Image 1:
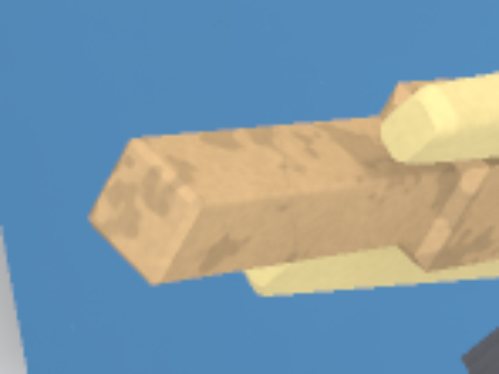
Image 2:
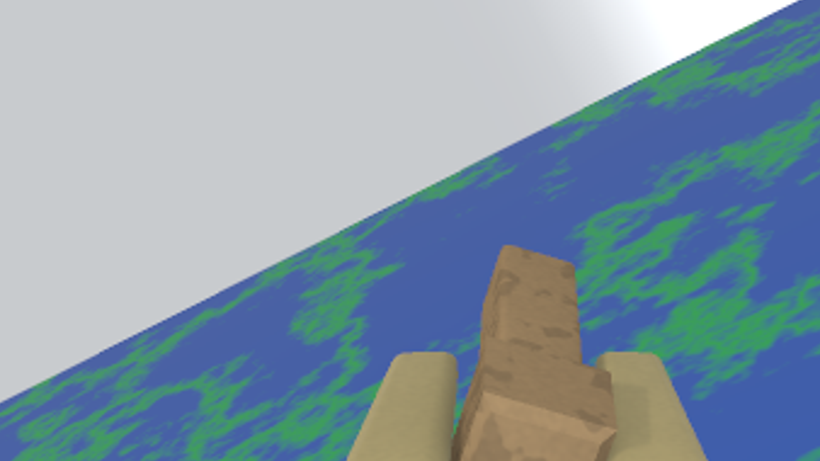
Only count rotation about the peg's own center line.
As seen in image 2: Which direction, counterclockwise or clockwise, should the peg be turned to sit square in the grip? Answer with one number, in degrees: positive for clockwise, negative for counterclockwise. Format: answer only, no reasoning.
-17.4
